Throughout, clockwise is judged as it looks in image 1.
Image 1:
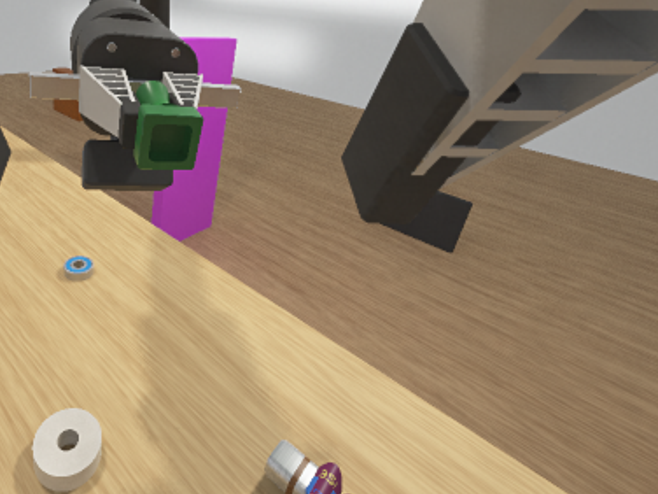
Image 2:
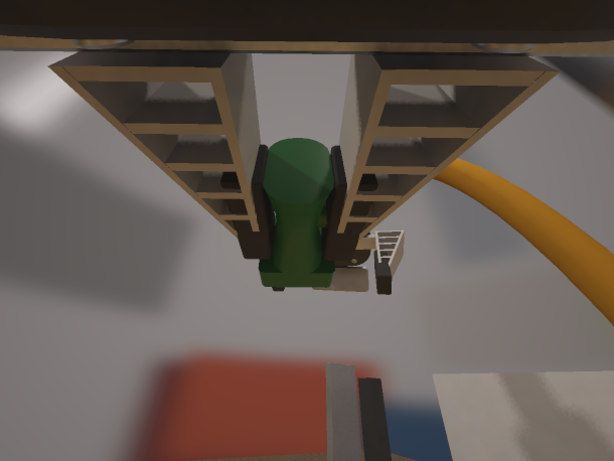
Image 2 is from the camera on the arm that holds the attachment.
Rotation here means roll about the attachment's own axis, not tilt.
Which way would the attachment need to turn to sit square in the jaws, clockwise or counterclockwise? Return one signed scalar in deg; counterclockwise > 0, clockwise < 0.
+1
